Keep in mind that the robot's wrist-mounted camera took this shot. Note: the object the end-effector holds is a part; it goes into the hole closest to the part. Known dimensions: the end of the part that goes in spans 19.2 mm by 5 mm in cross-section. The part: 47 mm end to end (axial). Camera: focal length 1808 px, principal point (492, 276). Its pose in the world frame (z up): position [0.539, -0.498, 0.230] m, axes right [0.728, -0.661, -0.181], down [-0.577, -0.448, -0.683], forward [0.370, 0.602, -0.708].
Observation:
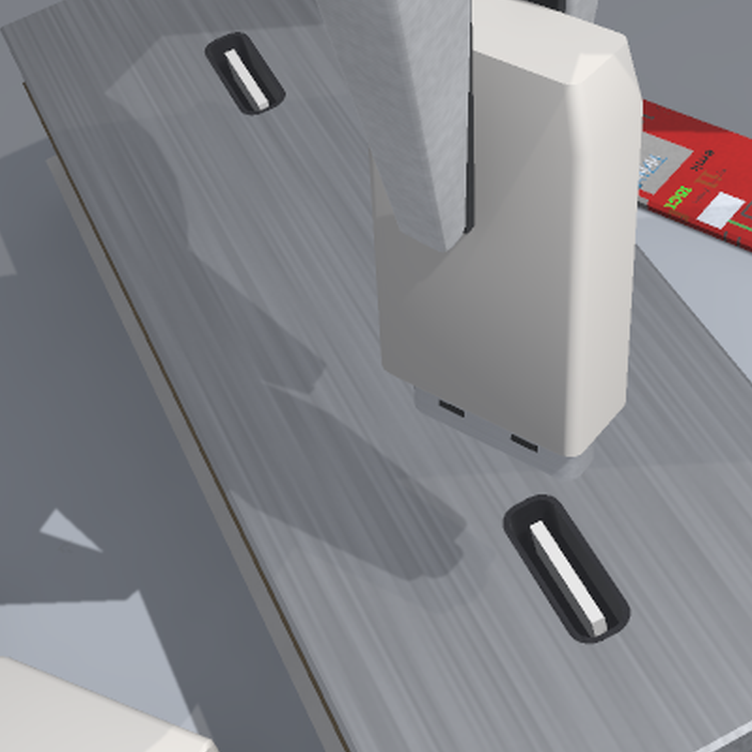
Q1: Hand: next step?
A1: Tilt the part's top 11° to the left and 4° toward the viewer, pivoting on its tip. Roll it 31° clockwise, as seen from its top. Move the part 3 mm to the right and 4 mm away from the viewer. Then slide it straight in.

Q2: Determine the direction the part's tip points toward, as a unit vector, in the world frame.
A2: [-0.20, 0.04, -0.98]

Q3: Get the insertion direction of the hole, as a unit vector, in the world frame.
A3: [0.00, 0.00, -1.00]

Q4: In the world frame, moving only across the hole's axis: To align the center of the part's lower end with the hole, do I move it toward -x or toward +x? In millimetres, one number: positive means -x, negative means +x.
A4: -4

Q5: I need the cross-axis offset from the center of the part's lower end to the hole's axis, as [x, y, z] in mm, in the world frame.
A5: [4.2, 2.1, 0.0]

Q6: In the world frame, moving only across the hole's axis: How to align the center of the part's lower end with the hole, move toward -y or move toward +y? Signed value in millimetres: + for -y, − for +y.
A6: -2

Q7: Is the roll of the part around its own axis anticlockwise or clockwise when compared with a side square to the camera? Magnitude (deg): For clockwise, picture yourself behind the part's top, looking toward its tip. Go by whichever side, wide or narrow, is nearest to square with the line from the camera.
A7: 34° clockwise

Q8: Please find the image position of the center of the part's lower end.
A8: (502, 431)

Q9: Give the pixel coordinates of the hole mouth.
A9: (564, 566)

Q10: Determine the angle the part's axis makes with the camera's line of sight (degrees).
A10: 45

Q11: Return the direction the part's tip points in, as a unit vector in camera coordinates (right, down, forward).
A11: [0.01, 0.76, 0.65]

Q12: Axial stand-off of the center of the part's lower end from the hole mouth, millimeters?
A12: 30 mm

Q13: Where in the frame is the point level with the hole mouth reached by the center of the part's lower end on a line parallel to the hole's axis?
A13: (550, 601)

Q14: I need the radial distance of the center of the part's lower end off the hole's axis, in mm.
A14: 5
